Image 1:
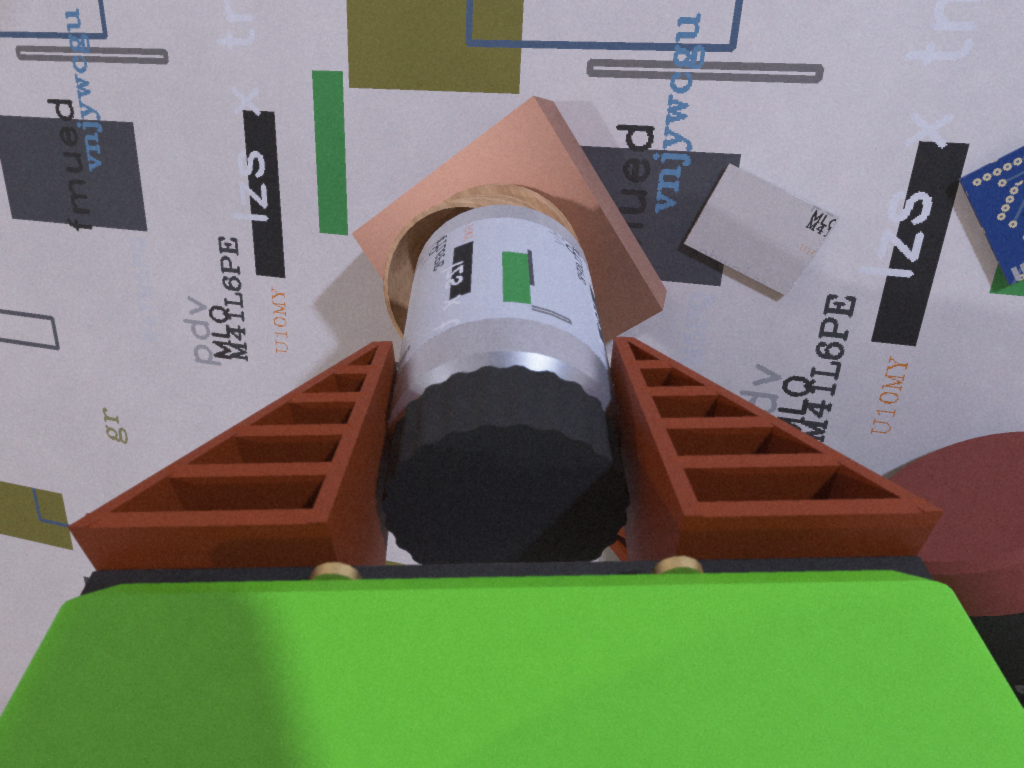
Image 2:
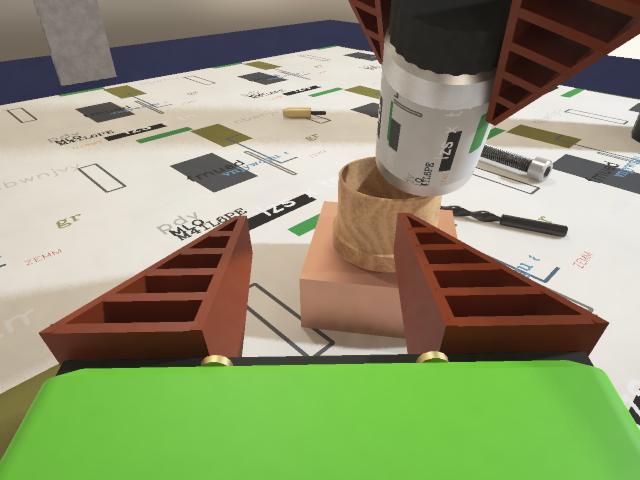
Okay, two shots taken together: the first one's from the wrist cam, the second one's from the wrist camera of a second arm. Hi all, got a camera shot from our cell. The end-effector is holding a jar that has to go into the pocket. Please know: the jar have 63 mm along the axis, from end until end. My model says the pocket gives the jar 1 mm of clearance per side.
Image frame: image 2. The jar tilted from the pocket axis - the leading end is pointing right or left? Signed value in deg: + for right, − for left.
-2

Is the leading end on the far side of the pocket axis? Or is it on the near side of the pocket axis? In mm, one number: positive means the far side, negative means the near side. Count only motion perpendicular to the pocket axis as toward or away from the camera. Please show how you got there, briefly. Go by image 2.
Image 2: leading end at (424, 160), pocket at (390, 175)
Image 1: leading end at (502, 281), pocket at (465, 293)
Let g be the gap along the axis, d the offset away from image 2's camera, and s the offset to the right in image 2
s ≈ 11.9 mm
In image 2 it looks 6.5 mm out along the axis: 0.91 g + 0.42 d - 0.02 s = 6.5
In image 1 it looks 2.1 mm across the axis (down is positive): -1.0 d + 0.06 s = 2.1
Solving: g = 8.0 mm, d = -1.4 mm
Answer: -1.4

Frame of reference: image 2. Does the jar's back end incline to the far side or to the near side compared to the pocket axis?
near side
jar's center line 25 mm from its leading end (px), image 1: (503, 351)
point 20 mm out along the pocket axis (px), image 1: (435, 313)
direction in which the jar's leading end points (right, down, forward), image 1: [-0.01, -0.64, 0.77]
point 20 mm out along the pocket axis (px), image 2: (395, 126)
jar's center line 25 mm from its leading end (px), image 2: (435, 108)
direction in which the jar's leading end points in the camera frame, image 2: [0.05, 0.52, 0.85]
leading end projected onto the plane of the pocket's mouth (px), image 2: (421, 180)
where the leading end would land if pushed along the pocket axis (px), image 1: (511, 274)
